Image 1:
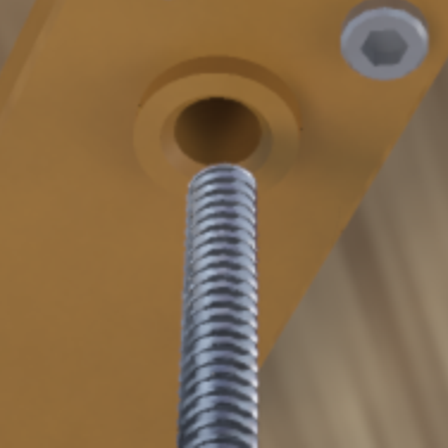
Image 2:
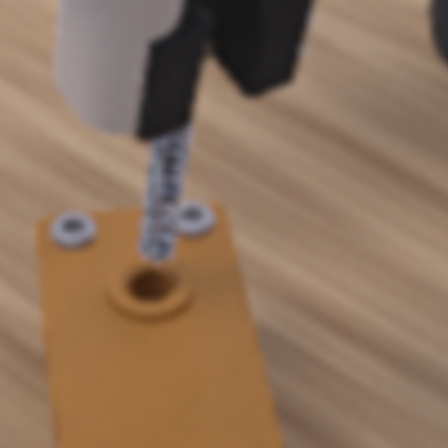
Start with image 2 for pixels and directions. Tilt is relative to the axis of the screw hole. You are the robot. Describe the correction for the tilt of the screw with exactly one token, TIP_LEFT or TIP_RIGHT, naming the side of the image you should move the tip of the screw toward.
TIP_RIGHT
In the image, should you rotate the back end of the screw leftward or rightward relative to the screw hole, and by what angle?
Leftward, 6°
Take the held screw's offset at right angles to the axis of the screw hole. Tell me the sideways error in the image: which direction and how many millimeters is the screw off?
Right, 1 mm
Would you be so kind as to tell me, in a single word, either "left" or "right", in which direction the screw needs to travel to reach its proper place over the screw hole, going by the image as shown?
left
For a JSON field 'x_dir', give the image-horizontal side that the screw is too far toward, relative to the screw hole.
right
